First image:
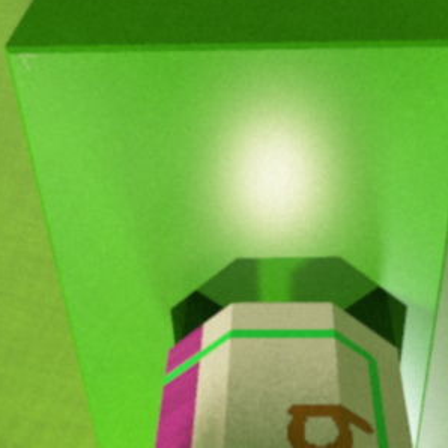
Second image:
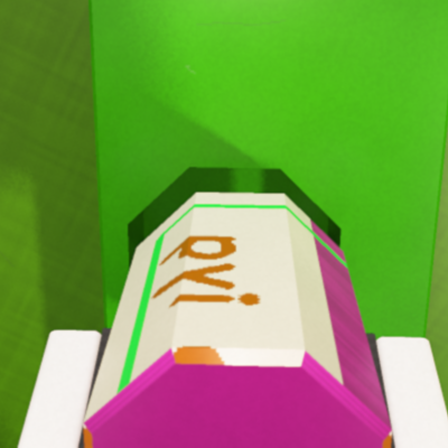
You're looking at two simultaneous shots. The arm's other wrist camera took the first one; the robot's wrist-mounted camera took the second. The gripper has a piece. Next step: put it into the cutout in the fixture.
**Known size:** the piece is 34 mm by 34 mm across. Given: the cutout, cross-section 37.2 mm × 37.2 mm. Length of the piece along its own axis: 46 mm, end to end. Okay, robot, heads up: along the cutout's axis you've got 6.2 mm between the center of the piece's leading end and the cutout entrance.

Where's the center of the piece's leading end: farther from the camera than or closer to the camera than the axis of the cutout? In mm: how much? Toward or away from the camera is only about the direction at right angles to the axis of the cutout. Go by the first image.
Closer, 0.1 mm

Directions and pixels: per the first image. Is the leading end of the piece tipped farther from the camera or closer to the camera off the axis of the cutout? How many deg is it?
0.0 deg
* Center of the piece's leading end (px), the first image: (282, 372)
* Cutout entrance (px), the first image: (288, 340)
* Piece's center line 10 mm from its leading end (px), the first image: (283, 432)
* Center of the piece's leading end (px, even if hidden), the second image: (239, 283)
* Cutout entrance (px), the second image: (233, 266)
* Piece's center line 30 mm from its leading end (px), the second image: (237, 395)
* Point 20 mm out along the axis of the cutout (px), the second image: (230, 328)
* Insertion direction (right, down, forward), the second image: [0.03, -0.32, 0.95]
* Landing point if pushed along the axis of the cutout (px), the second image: (239, 266)
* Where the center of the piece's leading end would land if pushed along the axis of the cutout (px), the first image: (282, 340)

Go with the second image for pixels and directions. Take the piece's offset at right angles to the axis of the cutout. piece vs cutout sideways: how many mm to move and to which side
1.1 mm, left

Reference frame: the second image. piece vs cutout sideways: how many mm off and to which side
1.1 mm, right
